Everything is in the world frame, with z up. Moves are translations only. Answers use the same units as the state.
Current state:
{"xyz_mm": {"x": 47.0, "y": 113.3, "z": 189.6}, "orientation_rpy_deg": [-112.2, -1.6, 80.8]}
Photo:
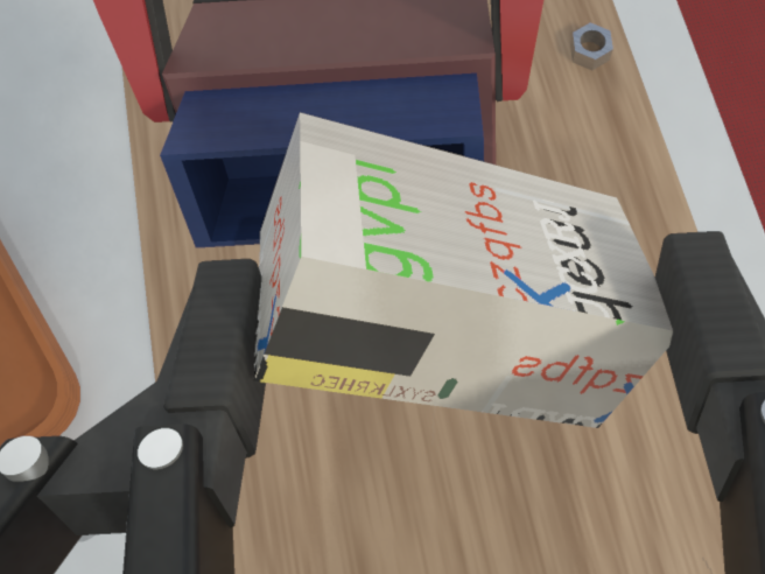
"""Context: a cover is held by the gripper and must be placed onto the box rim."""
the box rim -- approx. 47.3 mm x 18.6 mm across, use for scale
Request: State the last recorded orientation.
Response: [-112.2, -1.6, 80.8]
